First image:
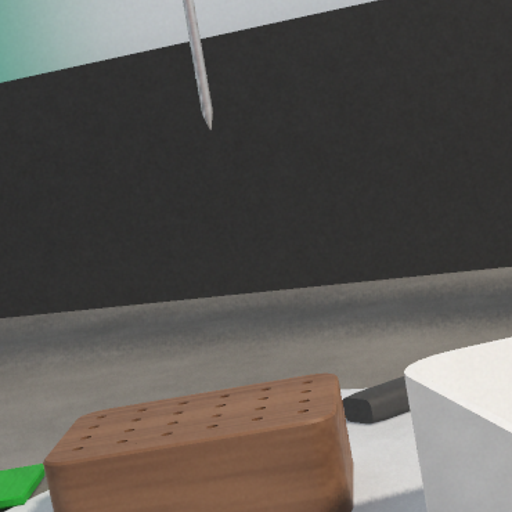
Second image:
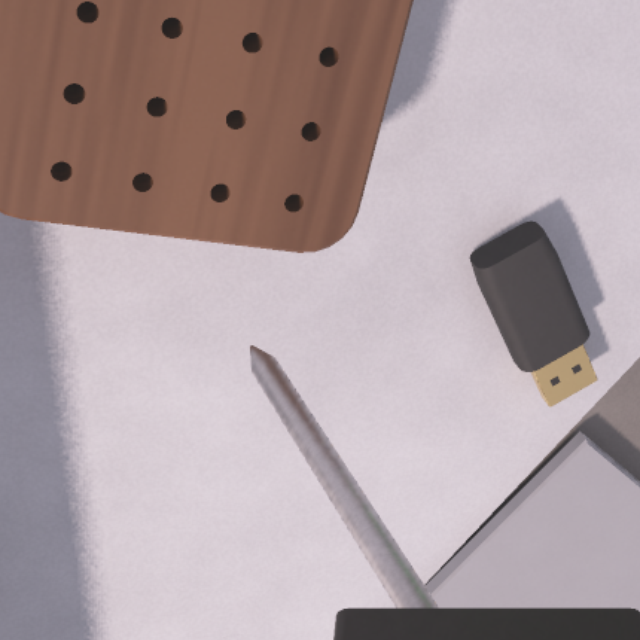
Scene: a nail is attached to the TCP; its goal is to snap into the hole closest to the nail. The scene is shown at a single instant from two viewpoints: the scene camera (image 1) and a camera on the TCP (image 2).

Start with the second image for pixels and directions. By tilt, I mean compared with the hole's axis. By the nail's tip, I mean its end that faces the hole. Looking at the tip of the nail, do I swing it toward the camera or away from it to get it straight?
Away
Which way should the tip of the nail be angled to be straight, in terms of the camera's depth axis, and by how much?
Away from the camera, 4°
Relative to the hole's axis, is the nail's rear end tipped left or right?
Right
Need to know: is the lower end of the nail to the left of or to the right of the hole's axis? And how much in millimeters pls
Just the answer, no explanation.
1.9 mm left
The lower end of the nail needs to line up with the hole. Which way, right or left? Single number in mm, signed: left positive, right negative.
-1.9
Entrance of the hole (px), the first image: (260,408)
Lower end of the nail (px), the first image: (210,129)
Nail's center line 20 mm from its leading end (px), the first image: (197,53)
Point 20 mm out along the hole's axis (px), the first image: (246,338)
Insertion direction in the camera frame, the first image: [0.18, 0.96, 0.20]
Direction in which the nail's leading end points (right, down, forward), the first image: [0.17, 0.98, 0.10]
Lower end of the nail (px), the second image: (251,346)
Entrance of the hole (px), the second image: (157,107)
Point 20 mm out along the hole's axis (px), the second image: (178,152)
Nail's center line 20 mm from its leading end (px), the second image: (317,450)
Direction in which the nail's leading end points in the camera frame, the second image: [-0.41, -0.47, 0.78]
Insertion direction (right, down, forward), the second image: [-0.32, -0.45, 0.83]
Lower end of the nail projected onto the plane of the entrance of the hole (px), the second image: (145,111)
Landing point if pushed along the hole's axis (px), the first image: (263,409)
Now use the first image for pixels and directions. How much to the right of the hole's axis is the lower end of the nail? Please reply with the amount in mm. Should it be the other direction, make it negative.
+0.8
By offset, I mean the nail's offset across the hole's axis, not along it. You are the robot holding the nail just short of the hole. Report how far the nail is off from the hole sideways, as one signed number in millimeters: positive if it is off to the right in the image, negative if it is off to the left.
+0.8 mm
